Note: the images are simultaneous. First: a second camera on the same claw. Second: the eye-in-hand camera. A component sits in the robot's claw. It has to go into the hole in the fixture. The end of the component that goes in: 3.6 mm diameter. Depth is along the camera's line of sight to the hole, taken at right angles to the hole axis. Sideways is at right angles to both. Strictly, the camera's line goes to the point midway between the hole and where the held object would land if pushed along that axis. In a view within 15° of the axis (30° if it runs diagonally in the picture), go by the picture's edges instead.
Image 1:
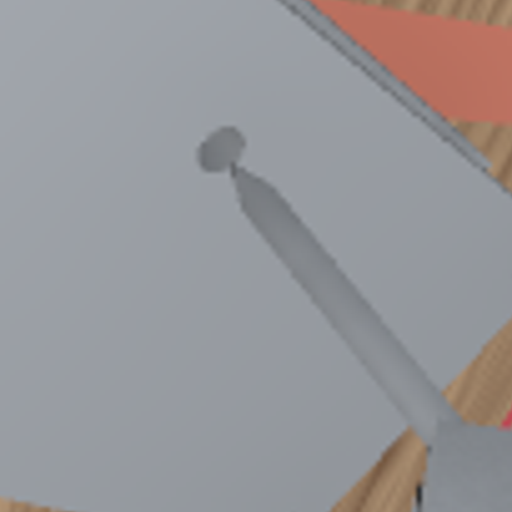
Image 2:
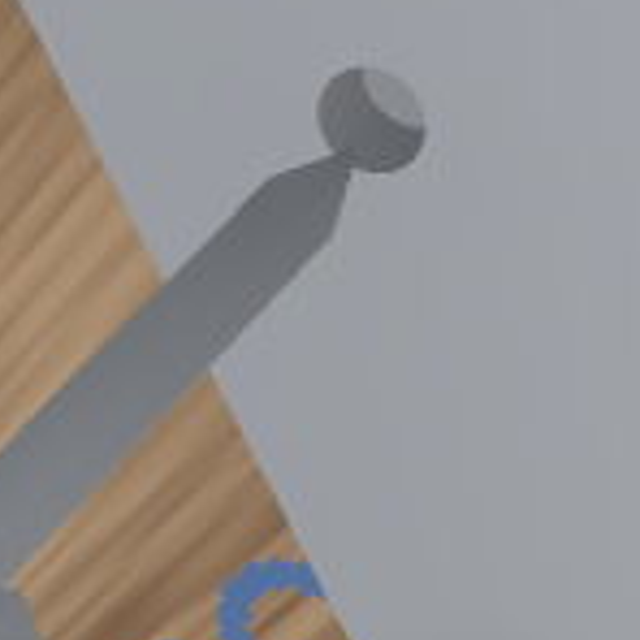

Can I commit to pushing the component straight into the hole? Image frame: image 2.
Yes. It's lined up and straight, so guide it straight in.
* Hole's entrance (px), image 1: (221, 150)
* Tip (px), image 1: (231, 165)
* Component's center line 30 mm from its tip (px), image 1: (402, 380)
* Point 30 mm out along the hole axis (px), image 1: (388, 360)
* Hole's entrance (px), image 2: (371, 120)
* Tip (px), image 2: (351, 154)
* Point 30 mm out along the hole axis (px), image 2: (34, 468)
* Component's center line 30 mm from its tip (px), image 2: (6, 513)
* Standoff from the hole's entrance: 2.6 mm
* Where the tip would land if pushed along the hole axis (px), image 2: (376, 128)
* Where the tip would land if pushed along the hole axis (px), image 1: (218, 148)
